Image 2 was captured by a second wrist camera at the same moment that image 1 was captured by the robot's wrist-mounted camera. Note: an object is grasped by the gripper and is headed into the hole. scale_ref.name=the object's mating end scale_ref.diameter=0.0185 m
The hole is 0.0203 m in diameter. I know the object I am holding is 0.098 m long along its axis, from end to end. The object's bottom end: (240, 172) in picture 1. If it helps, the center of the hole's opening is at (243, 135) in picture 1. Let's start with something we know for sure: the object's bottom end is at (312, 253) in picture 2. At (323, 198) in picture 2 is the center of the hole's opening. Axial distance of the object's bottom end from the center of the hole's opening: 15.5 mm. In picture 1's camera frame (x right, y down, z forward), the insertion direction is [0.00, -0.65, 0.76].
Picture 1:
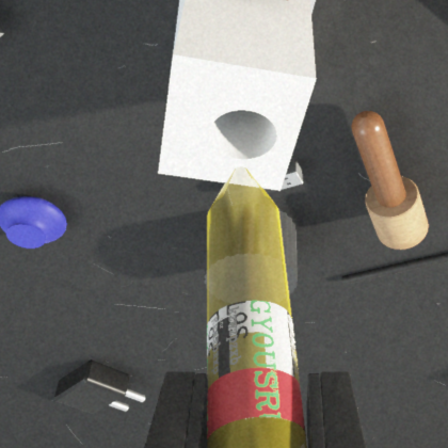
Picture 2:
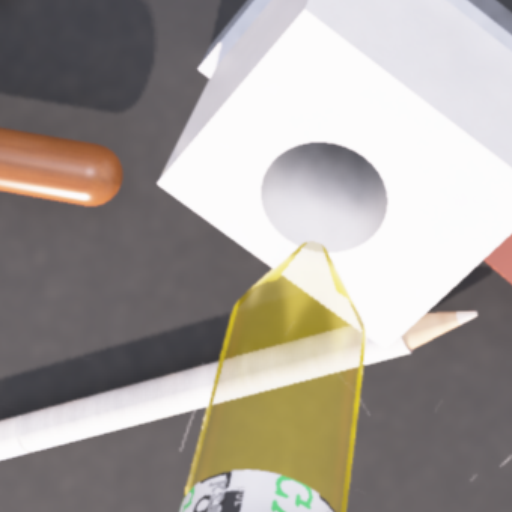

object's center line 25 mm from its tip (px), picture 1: (244, 242)
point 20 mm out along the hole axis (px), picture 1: (240, 185)
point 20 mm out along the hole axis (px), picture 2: (306, 269)
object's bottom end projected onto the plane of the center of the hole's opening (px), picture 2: (325, 199)
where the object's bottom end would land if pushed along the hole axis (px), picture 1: (243, 134)

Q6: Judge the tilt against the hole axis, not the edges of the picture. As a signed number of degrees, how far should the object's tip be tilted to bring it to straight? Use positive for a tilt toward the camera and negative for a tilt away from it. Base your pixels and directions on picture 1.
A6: +4°

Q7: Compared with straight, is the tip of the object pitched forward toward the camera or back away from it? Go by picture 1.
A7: The tip is pitched back away from the camera.

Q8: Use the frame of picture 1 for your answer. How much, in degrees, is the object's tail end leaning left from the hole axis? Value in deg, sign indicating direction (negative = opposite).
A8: -5

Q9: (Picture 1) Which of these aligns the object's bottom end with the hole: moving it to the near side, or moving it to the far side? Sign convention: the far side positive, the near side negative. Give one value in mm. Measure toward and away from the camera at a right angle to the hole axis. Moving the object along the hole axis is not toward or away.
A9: 0.4
